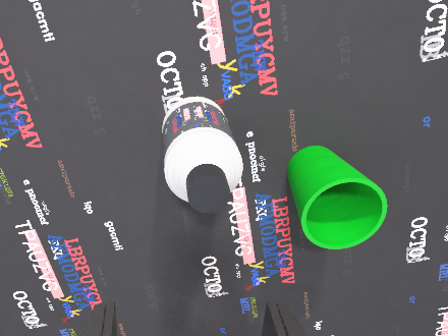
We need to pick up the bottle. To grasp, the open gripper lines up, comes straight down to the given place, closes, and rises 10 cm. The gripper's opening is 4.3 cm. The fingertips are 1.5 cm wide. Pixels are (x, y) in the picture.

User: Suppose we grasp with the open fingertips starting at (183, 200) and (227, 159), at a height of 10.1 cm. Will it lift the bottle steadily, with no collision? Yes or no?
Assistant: Yes
